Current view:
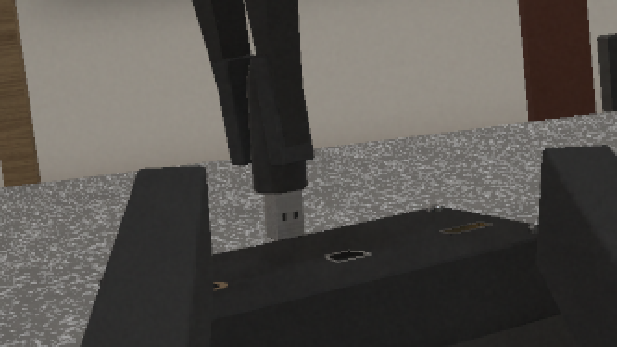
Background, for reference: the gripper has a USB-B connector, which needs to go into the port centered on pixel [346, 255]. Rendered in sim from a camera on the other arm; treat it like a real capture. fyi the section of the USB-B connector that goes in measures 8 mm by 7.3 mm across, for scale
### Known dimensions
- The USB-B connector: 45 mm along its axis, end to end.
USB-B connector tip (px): (283, 236)
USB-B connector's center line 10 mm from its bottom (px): (281, 197)
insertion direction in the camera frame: [0.11, 0.99, 0.12]
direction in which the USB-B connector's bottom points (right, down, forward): [0.05, 0.99, 0.13]
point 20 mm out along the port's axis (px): (337, 178)

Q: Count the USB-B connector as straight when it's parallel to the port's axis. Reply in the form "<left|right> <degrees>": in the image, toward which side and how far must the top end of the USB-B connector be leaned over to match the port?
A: left 3

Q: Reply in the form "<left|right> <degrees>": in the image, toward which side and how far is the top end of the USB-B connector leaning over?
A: right 3

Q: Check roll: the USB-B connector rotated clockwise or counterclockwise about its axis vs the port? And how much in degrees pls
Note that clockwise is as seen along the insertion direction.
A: Unclear from this view: somewhere between 2° clockwise and 25° counterclockwise. I'd look again from closer, or from another side.
